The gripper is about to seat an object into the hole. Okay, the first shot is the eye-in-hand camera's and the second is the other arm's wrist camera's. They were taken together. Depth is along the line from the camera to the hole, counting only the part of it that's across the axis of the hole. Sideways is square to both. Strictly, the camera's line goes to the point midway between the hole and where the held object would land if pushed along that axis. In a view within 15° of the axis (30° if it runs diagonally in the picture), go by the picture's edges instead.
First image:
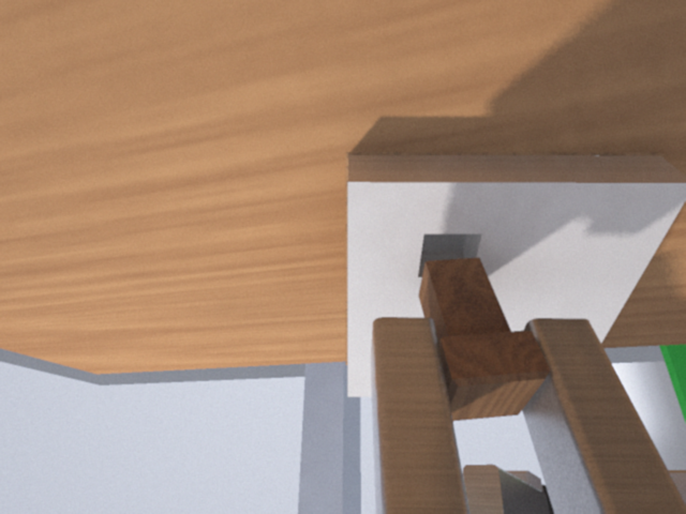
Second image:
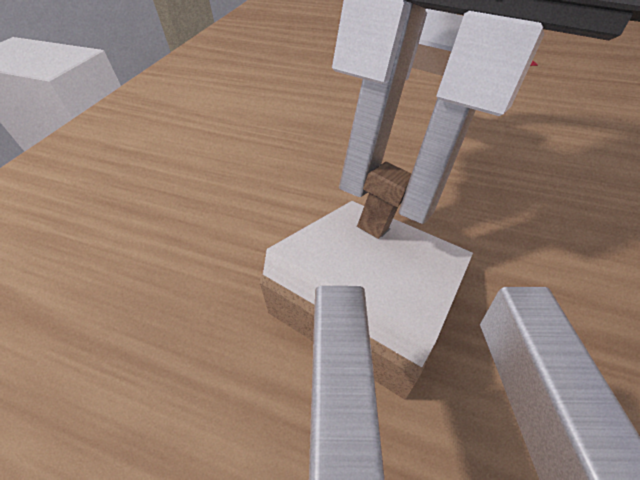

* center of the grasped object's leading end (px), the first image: (447, 276)
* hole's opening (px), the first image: (448, 256)
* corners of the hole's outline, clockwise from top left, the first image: (423, 233), (482, 234), (471, 277), (417, 277)
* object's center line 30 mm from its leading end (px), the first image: (487, 393)
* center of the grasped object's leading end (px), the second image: (372, 227)
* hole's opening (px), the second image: (375, 227)
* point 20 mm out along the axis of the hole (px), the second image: (386, 192)
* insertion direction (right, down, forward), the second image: [-0.20, 0.85, 0.49]
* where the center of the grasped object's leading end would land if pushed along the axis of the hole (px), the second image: (371, 230)
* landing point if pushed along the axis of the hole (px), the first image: (446, 271)
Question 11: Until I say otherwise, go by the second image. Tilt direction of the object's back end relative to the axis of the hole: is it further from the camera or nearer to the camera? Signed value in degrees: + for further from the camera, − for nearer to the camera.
-9
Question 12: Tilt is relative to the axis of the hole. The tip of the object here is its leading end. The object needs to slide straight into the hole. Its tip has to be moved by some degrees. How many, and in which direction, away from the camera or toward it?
9 degrees, toward the camera.
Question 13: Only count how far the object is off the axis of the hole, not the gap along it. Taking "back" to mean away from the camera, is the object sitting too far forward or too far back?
too far forward
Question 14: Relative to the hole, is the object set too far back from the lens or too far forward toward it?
Too far forward toward the lens, 4.7 mm.
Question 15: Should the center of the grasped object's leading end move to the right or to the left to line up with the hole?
right
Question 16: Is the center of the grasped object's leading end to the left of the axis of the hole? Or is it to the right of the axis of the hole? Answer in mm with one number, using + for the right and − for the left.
-1.2
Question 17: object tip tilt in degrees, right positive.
-4
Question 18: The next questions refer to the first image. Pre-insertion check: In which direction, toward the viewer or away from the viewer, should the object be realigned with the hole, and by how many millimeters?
Toward the viewer, 4.6 mm
